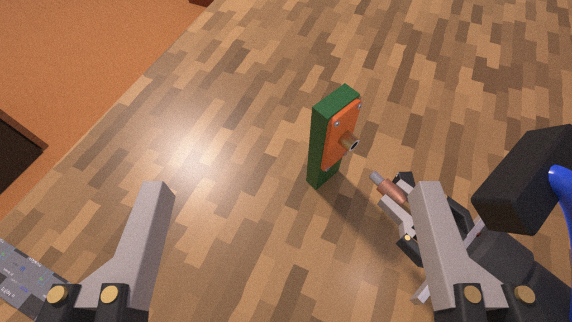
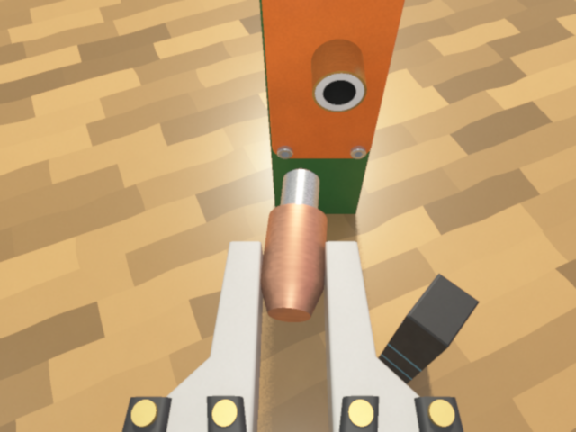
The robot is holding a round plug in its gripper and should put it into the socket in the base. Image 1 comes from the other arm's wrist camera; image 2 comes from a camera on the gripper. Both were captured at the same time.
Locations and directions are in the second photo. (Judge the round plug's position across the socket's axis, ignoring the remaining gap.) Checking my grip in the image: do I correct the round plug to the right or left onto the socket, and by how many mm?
Right, 12 mm

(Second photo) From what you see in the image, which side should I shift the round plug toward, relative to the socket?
The right

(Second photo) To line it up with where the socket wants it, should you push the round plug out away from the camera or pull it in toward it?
Push out

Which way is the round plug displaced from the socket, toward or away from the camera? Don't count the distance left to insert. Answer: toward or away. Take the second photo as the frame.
toward

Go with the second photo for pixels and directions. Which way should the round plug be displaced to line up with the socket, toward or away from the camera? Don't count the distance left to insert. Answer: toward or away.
away

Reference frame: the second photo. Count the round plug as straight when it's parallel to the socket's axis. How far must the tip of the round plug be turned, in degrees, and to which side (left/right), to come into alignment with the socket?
5 degrees, left

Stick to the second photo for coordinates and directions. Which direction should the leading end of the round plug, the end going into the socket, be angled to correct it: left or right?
left

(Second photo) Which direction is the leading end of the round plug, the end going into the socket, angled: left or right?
right
